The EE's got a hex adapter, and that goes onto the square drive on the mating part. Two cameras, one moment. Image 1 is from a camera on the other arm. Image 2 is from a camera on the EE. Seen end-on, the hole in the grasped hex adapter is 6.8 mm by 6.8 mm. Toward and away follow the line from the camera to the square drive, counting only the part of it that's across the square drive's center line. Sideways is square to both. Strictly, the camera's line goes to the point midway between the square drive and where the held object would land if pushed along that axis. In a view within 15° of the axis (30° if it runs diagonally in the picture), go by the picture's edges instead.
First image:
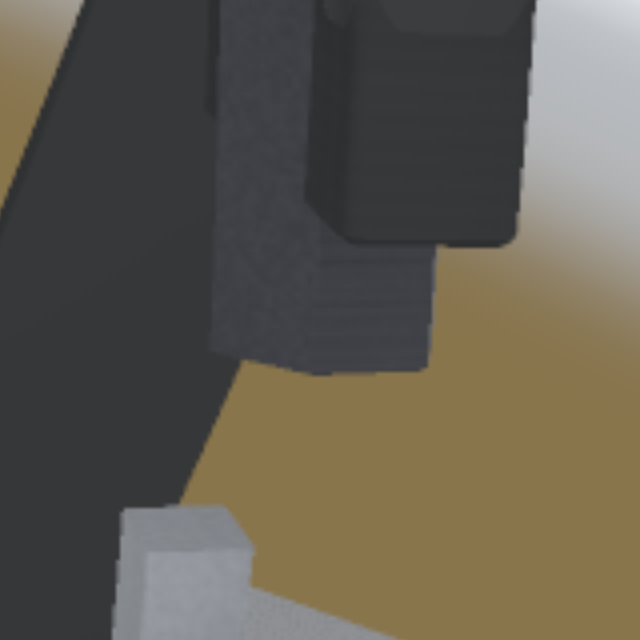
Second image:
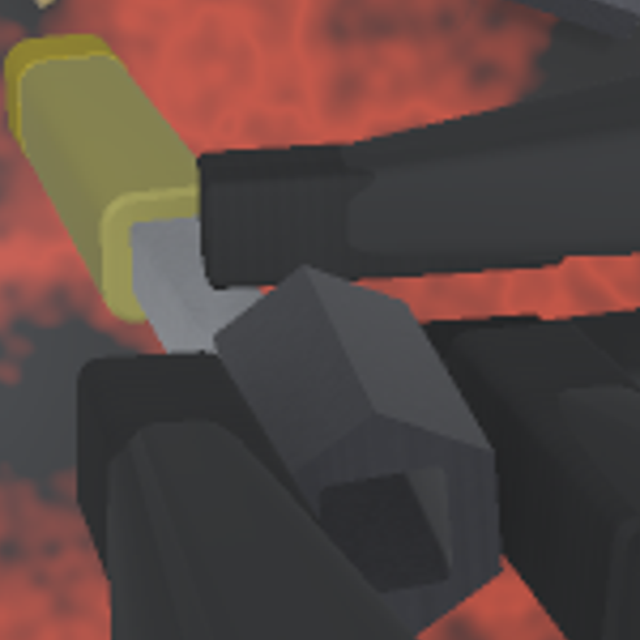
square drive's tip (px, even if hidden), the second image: [271, 412]
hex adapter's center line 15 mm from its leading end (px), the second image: [357, 467]
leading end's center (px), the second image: [314, 369]

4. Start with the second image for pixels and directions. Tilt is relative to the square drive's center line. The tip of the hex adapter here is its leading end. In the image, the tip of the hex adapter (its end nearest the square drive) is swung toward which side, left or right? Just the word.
right

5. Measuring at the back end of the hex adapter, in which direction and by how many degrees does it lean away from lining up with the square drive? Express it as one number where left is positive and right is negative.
+5.5°
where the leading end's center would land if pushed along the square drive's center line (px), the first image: [305, 526]
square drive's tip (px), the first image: [187, 528]
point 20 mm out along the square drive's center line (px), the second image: [350, 537]

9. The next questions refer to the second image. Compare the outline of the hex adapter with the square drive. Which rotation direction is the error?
Counterclockwise

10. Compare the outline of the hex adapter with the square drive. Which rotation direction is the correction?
Clockwise
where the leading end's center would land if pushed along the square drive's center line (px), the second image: [273, 312]
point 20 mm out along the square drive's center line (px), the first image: [213, 185]
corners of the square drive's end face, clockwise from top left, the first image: [121, 508], [224, 505], [256, 549], [148, 552]

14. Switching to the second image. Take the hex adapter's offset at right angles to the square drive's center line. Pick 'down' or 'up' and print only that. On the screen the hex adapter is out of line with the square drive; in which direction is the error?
up
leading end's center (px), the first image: [323, 348]
